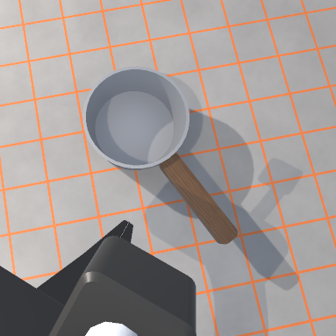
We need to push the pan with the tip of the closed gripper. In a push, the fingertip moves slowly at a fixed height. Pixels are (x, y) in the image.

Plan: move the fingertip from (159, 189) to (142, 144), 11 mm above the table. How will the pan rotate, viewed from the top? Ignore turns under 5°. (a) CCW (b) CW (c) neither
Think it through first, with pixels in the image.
In the image, it goes mostly up.
The center of mass is at (139, 130).
The push's line passes through the center of mass.
Pushing up, through the center of mass, slides it with almost no turn.
Answer: c
